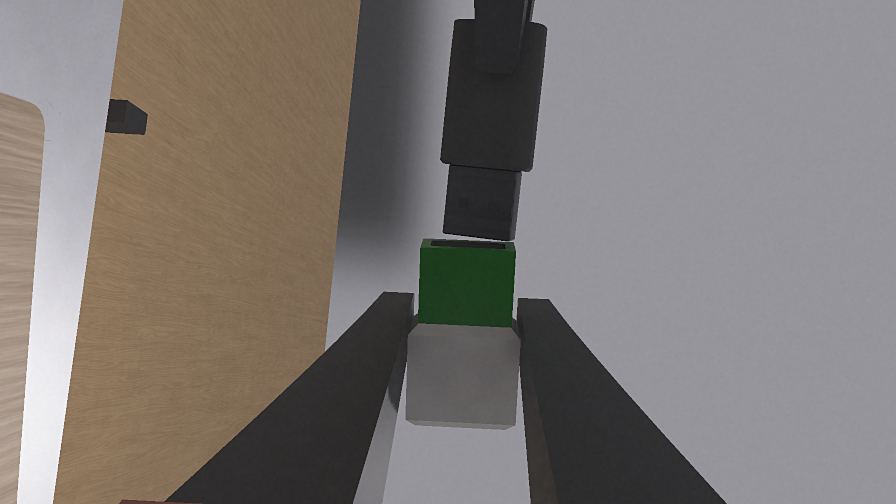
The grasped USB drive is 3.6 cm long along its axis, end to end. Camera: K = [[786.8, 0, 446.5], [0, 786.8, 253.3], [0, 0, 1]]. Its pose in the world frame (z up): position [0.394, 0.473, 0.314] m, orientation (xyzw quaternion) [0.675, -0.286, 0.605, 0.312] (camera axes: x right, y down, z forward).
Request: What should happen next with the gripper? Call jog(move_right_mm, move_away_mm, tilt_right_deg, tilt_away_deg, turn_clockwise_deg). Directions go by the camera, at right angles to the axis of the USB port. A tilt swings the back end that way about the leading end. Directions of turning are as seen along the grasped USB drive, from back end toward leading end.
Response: jog(-1.7, -3.7, -3, -6, -16)

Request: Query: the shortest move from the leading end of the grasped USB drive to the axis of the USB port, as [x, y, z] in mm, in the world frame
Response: [-2.9, 2.3, -1.5]

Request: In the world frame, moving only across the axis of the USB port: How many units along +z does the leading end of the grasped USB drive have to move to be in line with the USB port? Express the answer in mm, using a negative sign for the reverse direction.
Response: -1.5

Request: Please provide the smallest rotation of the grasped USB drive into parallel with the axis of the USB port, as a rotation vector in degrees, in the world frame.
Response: [-2, 2, 6]

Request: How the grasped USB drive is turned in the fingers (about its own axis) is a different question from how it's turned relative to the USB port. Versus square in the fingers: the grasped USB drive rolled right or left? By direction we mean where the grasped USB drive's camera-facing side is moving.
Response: Left
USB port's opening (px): [468, 244]
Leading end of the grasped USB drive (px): [478, 237]
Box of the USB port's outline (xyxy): [430, 240, 506, 249]
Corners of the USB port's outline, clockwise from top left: [432, 240], [504, 243], [506, 249], [430, 245]
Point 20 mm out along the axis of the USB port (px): [473, 124]
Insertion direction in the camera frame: [-0.04, 0.98, 0.20]
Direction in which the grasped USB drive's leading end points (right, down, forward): [-0.10, 0.99, 0.10]
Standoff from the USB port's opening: 0.7 mm
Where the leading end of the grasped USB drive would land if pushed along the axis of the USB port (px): [478, 241]
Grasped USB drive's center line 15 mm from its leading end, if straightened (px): [482, 150]
